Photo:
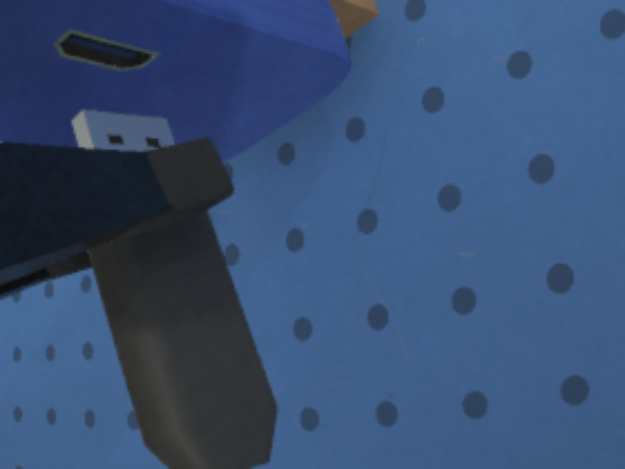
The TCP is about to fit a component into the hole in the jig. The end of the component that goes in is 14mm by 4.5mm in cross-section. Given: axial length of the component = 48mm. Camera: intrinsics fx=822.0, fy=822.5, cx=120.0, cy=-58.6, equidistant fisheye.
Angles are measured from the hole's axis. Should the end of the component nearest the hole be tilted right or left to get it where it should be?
right

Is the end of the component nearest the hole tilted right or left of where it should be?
left

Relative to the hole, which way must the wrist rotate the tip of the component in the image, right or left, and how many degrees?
Right, 7 degrees
